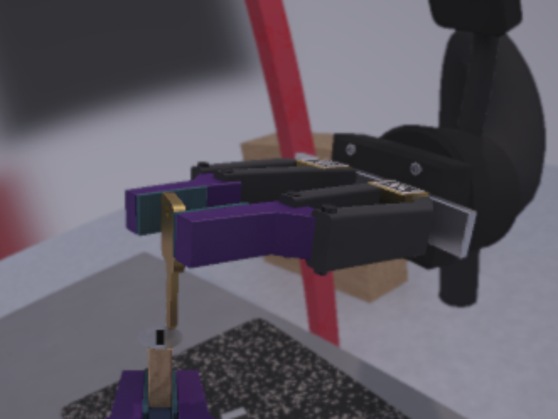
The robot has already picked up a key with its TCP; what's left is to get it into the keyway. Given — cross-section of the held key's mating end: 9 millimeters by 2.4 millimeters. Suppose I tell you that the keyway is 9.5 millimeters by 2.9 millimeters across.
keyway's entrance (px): [160, 337]
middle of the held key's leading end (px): [170, 327]
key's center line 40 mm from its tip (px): [172, 211]
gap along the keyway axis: 0.6 mm
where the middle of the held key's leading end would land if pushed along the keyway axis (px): [170, 329]
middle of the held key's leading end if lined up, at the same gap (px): [160, 335]

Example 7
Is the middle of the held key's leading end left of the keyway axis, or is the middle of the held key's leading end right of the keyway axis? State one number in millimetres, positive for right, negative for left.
3.5

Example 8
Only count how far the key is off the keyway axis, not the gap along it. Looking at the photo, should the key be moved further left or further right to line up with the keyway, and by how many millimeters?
Further left, 3.5 mm

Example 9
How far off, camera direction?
5.2 mm too far from the camera.

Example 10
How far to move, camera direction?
5.2 mm toward the camera.

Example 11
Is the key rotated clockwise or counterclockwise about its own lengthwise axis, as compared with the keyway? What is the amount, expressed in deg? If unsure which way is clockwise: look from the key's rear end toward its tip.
Can't tell exactly from this view: somewhere between 9° clockwise and 19° counterclockwise. A closer look or another angle would help.

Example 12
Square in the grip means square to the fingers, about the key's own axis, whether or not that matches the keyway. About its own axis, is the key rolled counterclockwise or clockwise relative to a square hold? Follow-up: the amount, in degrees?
Hard to tell from this view: probably between 32° clockwise and 3° clockwise. A closer look or another angle would help.
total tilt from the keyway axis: 0°
